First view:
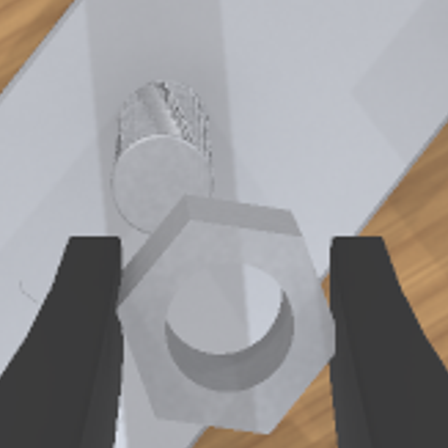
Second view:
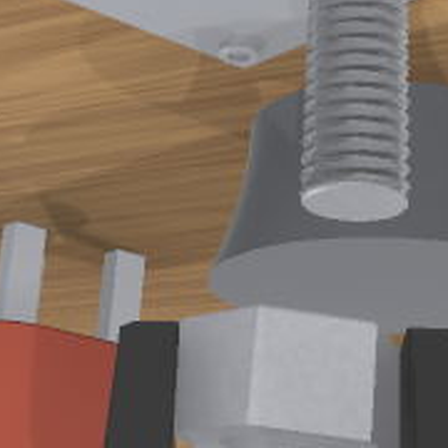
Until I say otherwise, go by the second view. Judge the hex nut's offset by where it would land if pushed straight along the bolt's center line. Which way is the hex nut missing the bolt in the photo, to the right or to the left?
It's missing it to the left.
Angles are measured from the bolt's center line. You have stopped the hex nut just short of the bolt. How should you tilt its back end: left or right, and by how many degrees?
Right, 3°
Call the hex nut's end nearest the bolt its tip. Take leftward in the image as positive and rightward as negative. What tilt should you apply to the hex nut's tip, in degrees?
3°
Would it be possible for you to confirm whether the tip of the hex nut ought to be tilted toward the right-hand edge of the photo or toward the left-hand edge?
It ought to be tilted toward the left-hand edge.
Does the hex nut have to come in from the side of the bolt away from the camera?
No
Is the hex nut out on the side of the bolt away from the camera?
No
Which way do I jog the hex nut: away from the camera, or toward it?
away
